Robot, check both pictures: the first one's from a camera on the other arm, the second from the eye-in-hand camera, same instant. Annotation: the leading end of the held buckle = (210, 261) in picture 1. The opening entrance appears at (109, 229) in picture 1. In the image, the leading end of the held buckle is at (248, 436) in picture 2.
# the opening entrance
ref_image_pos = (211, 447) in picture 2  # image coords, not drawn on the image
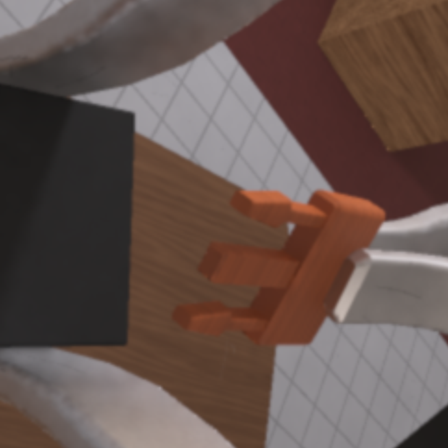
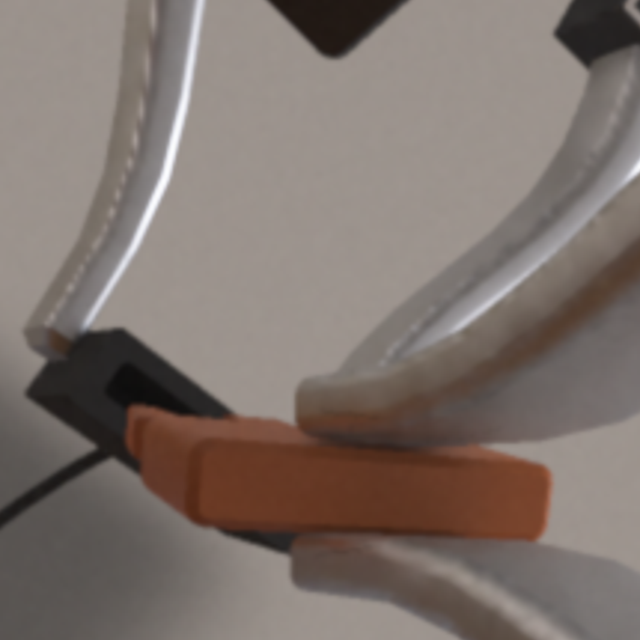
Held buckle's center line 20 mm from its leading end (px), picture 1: (272, 267)
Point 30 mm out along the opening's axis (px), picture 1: (232, 241)
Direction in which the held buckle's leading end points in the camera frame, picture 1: [-0.72, -0.05, -0.69]
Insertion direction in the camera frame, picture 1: [-0.79, -0.04, -0.61]
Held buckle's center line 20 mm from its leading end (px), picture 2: (299, 458)
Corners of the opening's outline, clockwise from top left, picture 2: (125, 358), (311, 497), (290, 529), (101, 392)
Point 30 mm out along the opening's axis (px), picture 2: (292, 459)
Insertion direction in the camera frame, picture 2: [-0.52, -0.14, 0.84]
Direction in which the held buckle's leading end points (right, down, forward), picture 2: [-0.46, -0.22, 0.86]
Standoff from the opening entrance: 0.024 m
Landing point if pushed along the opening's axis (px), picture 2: (187, 429)
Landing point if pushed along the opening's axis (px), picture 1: (108, 254)

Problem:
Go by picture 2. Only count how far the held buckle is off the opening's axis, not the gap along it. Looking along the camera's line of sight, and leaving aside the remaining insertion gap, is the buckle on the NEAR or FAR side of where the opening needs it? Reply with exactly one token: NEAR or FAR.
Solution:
NEAR

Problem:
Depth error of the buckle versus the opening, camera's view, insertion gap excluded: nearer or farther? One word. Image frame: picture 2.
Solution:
nearer

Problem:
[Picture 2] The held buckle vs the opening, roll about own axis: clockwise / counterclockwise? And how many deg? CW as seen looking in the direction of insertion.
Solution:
32° counterclockwise

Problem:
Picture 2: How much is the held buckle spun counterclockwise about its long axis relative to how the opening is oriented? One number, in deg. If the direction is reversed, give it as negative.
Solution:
32

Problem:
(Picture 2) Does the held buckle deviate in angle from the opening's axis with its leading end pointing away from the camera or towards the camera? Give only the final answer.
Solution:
Away

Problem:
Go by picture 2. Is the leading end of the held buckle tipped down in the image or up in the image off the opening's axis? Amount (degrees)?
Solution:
5° up

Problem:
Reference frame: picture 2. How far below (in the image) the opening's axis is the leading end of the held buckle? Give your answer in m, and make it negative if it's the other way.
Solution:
-0.002

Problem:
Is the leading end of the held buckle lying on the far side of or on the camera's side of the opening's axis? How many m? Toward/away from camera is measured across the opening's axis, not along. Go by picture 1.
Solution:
0.000 m

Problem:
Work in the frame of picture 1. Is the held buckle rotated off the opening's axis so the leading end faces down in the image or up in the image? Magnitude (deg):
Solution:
1° up

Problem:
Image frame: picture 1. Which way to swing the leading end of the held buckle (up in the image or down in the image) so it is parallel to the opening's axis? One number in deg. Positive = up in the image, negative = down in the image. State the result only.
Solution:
-1

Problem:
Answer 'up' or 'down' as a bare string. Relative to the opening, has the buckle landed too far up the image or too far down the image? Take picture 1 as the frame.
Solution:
down
